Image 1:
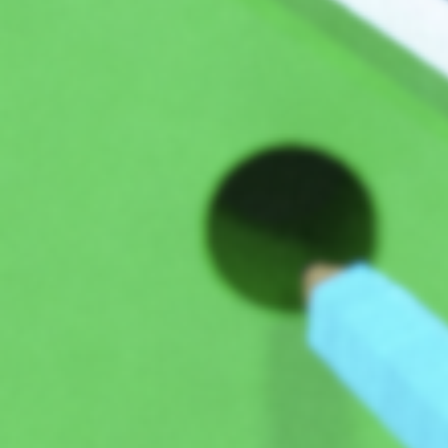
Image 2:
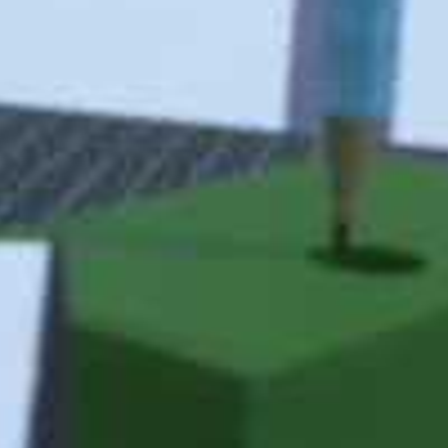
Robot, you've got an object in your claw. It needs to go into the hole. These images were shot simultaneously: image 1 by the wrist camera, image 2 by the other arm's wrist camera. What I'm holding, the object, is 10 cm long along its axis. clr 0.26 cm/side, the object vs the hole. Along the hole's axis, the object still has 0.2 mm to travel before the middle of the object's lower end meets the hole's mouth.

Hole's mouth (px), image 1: [292, 230]
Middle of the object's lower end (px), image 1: [307, 271]
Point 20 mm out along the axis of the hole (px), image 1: [303, 289]
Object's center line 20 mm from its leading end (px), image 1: [371, 330]
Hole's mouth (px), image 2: [367, 256]
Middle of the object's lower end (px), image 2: [339, 255]
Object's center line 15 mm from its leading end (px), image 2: [351, 113]
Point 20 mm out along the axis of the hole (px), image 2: [383, 59]
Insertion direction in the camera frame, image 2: [-0.08, 1.00, 0.06]
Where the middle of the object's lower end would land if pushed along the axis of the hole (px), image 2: [339, 257]
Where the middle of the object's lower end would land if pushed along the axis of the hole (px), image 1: [307, 270]
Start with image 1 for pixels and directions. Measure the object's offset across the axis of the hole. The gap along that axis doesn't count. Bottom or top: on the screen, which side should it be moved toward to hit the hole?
top
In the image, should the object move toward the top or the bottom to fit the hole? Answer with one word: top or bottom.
top
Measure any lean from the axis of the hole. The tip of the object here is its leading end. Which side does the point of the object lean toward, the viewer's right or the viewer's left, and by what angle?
The viewer's left, 9°
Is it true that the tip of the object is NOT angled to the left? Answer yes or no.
no
